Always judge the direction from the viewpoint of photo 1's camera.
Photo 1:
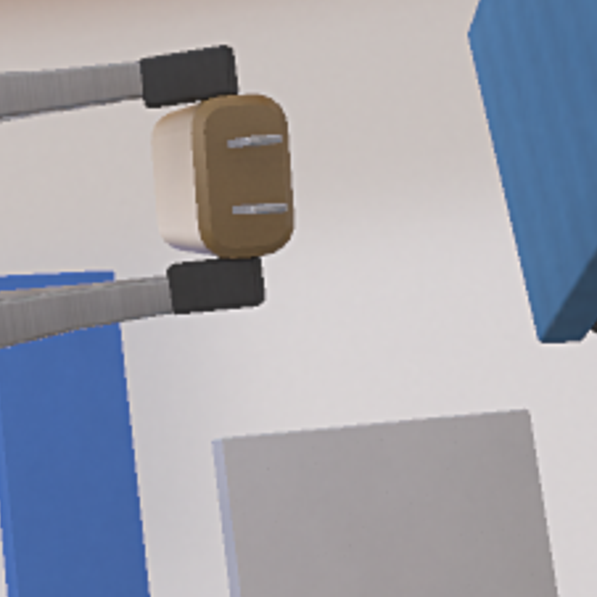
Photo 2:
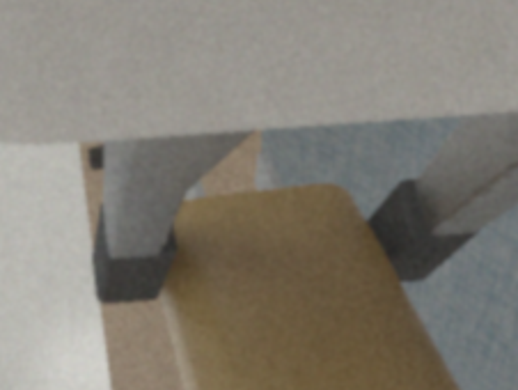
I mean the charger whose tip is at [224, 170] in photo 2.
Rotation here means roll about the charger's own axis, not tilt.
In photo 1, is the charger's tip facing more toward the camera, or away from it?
Toward
